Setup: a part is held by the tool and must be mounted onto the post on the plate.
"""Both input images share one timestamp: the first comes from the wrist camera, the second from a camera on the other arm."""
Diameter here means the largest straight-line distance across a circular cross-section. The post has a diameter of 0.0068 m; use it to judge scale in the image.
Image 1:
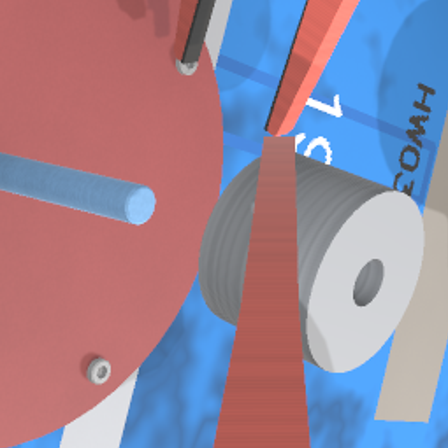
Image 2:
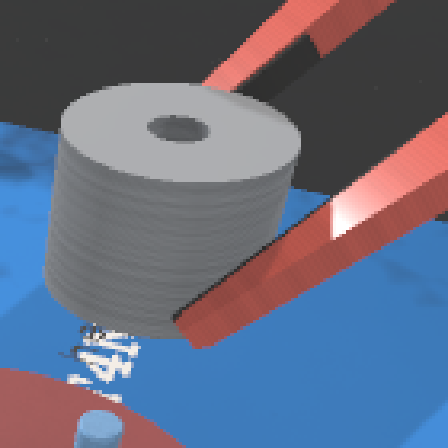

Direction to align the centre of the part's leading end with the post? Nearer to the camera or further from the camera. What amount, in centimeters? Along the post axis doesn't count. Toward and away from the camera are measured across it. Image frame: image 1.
further, 0.13 cm
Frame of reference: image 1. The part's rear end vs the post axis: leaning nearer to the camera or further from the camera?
further
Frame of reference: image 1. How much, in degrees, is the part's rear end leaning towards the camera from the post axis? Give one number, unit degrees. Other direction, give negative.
-4
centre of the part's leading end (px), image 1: (261, 236)
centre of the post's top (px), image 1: (141, 205)
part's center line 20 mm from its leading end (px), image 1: (364, 280)
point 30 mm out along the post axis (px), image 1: (276, 237)
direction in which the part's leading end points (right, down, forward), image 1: [-0.80, -0.29, 0.53]
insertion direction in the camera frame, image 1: [-0.80, -0.15, 0.58]
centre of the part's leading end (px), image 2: (149, 280)
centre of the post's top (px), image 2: (101, 424)
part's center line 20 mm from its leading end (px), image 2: (177, 135)
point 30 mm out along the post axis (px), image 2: (142, 268)
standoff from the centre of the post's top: 2.81 cm
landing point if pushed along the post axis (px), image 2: (110, 425)
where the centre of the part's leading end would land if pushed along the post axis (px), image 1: (135, 205)
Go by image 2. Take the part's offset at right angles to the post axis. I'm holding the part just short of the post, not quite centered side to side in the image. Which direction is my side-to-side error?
Rightward.
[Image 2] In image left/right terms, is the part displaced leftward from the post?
No
